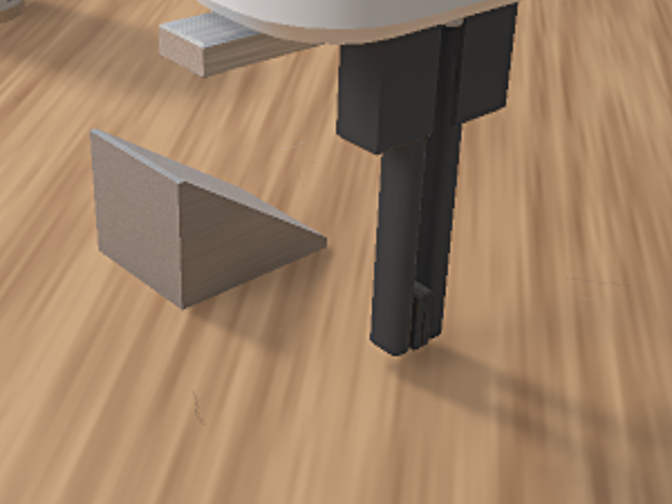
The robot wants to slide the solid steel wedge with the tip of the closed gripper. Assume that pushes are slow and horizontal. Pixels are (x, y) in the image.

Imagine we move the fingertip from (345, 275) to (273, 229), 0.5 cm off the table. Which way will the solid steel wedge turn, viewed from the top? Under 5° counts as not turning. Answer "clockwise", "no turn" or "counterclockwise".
counterclockwise
